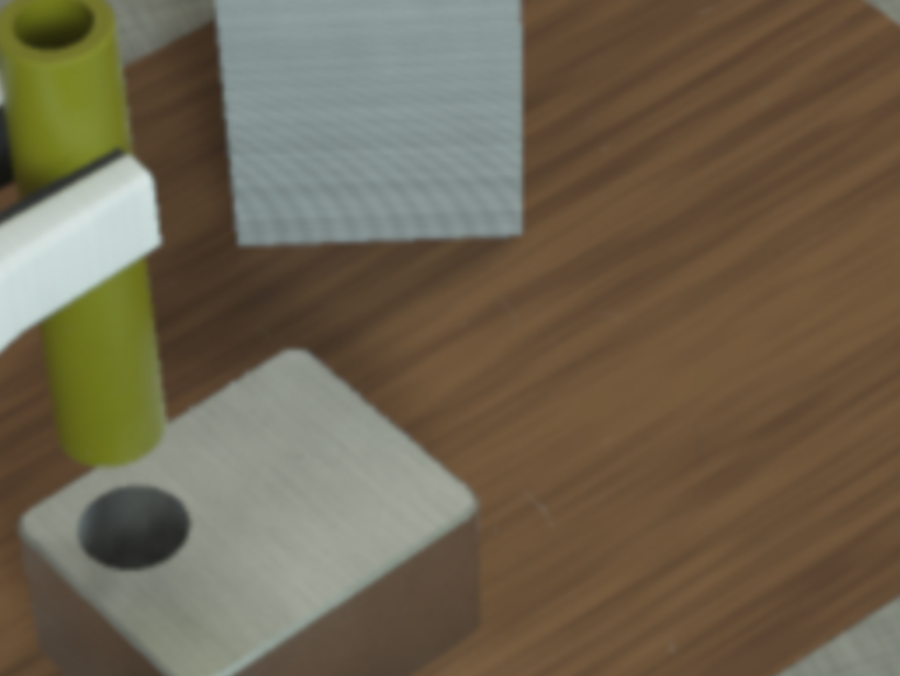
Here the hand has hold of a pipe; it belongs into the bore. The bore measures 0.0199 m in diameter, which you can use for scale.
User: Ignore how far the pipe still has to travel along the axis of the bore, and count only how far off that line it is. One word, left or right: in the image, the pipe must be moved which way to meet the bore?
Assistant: right
